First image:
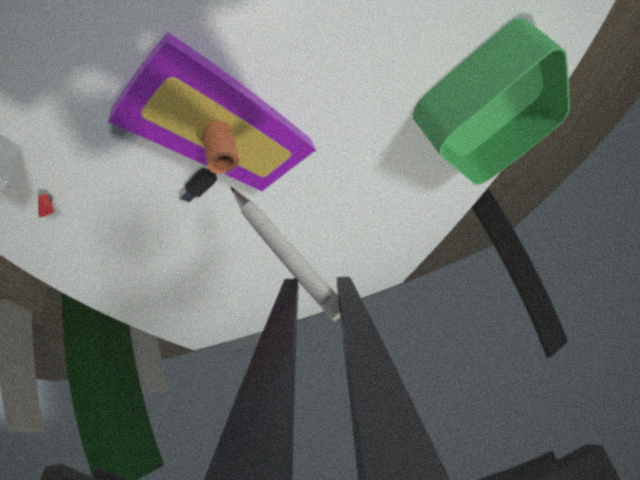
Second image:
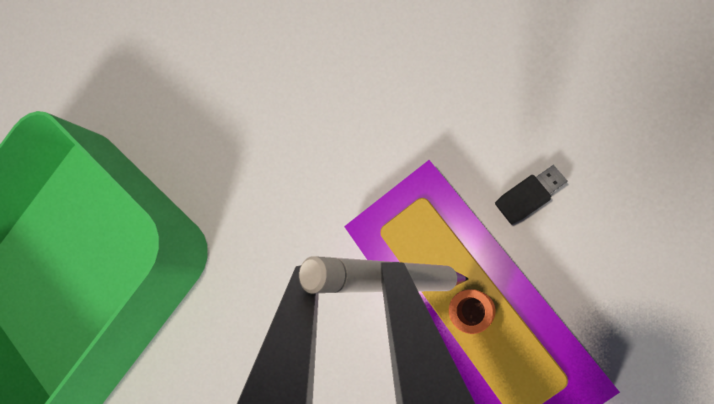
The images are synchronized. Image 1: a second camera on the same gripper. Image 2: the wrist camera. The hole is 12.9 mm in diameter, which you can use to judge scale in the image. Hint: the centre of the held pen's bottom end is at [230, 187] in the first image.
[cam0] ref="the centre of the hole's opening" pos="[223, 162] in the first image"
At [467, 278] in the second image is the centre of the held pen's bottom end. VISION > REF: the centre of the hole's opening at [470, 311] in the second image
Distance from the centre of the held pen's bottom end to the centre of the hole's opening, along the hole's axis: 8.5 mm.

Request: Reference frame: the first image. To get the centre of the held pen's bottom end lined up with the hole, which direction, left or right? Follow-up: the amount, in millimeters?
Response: left, 1.1 mm
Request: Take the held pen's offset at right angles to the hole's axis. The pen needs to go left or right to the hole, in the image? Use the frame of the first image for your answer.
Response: Left
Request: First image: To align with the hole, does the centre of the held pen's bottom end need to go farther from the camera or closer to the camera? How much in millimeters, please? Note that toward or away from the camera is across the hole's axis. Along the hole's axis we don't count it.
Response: closer, 14.4 mm
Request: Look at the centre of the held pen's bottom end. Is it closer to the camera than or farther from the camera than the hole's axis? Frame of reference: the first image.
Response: farther
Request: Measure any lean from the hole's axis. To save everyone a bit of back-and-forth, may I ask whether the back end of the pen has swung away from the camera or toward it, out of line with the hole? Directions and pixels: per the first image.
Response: Toward
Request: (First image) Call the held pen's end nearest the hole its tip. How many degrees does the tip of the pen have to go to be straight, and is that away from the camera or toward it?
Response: 3°, toward the camera
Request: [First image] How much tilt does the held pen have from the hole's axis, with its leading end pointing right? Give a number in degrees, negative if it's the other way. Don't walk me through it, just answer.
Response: -20
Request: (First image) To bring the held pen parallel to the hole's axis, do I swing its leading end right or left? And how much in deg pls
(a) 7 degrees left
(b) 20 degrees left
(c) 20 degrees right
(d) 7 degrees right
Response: c
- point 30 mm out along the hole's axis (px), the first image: [232, 201]
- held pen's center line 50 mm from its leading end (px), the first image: [276, 241]
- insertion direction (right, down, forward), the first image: [-0.35, -0.85, 0.40]
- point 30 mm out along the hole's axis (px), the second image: [464, 312]
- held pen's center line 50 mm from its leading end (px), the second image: [409, 277]
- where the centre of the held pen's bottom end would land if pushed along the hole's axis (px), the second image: [469, 279]
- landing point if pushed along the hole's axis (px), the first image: [228, 177]
